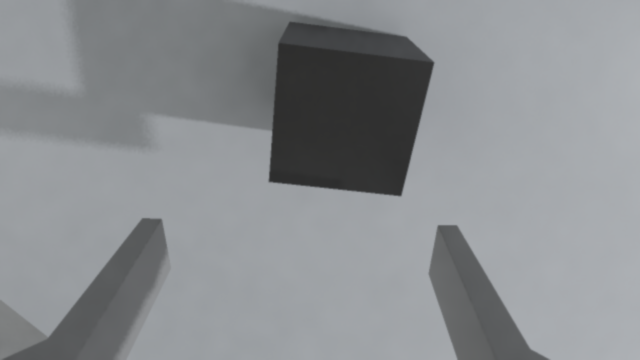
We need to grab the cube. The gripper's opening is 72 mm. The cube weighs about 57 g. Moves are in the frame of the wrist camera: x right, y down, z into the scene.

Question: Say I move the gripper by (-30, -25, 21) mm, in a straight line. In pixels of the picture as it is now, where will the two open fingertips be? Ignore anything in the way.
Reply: (95, 158) and (320, 163)

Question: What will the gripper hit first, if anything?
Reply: The cube
